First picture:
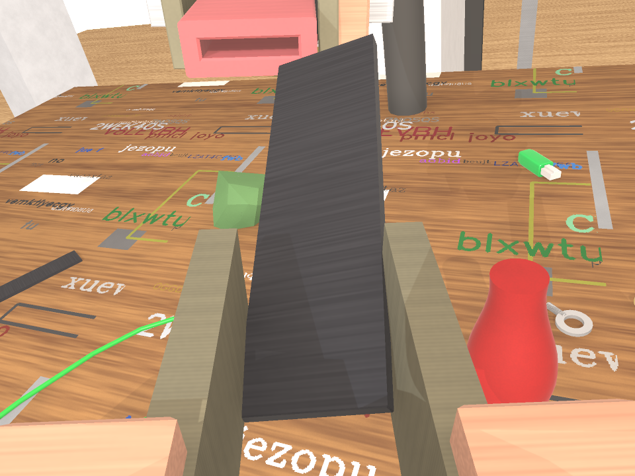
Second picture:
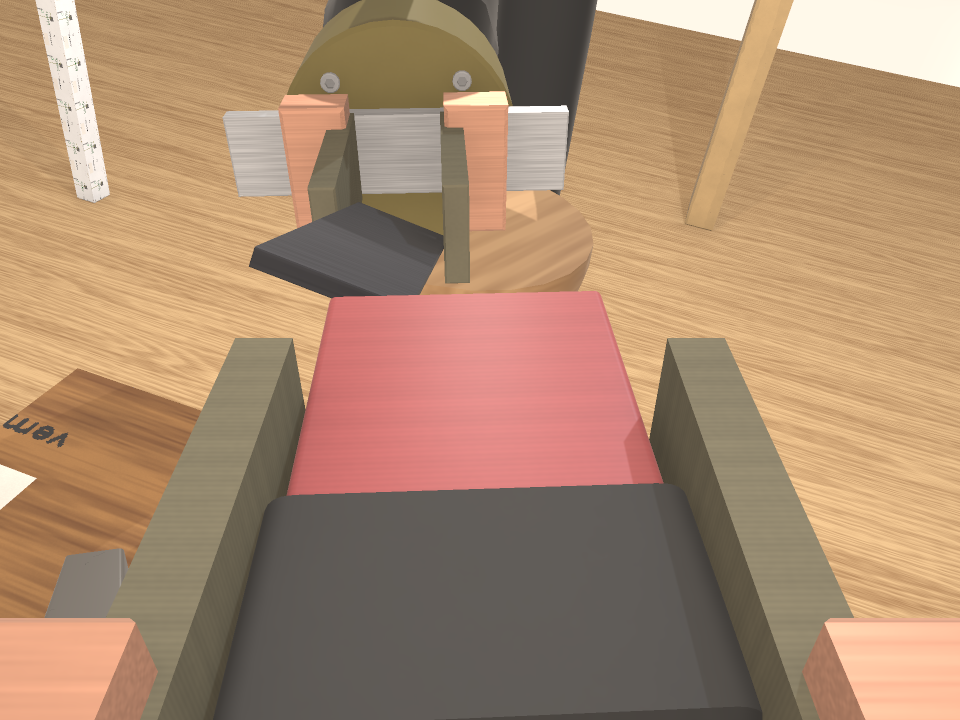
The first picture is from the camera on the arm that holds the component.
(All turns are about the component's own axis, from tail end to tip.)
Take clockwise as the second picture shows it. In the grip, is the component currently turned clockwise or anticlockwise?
Clockwise
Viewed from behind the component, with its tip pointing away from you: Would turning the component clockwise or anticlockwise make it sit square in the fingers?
Clockwise
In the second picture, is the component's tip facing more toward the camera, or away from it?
Toward
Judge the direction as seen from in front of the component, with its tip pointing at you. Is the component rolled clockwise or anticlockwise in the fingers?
Clockwise
